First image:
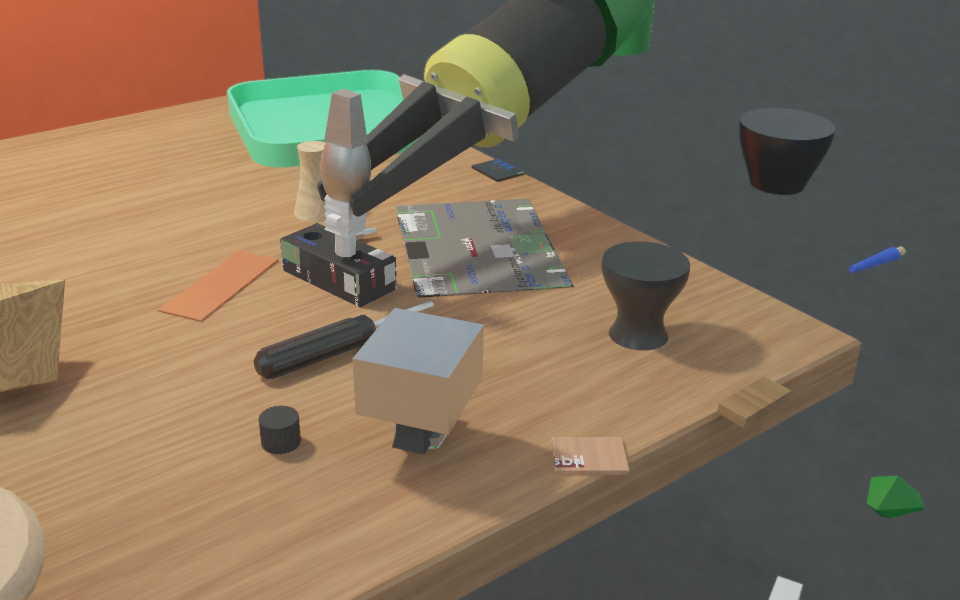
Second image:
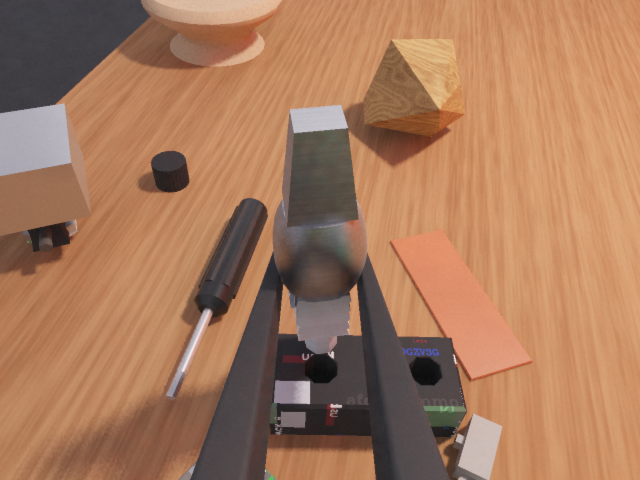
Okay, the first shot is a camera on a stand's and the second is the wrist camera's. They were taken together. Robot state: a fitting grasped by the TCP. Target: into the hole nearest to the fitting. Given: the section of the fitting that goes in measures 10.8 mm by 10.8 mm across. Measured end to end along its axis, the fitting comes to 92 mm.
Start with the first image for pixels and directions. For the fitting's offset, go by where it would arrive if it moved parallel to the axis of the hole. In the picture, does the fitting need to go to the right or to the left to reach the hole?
It needs to go to the right.
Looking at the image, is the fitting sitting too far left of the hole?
Yes
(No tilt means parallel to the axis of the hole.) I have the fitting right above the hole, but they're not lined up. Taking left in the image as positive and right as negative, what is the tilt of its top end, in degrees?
-2.9°
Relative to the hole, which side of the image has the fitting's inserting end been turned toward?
Left
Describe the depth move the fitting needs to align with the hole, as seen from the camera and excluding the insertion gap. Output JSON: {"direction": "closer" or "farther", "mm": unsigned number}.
{"direction": "farther", "mm": 5.8}
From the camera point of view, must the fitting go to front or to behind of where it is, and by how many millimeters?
To behind, 5.8 mm
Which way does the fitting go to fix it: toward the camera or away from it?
Away from the camera, 5.8 mm.
